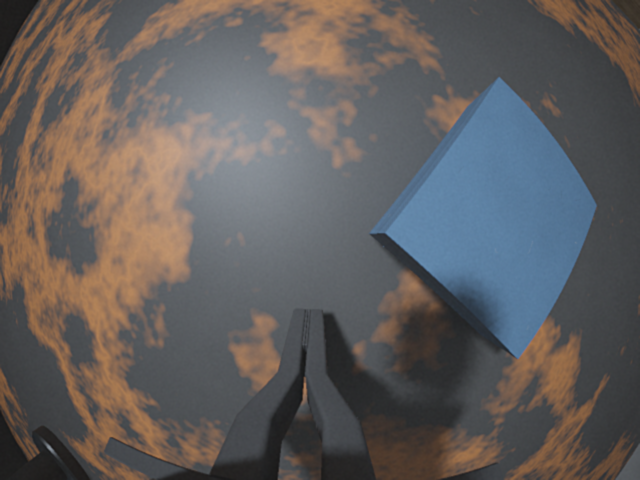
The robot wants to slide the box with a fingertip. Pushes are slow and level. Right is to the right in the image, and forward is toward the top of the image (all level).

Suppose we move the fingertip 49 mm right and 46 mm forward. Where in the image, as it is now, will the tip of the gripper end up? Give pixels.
(437, 208)

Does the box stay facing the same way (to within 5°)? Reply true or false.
false
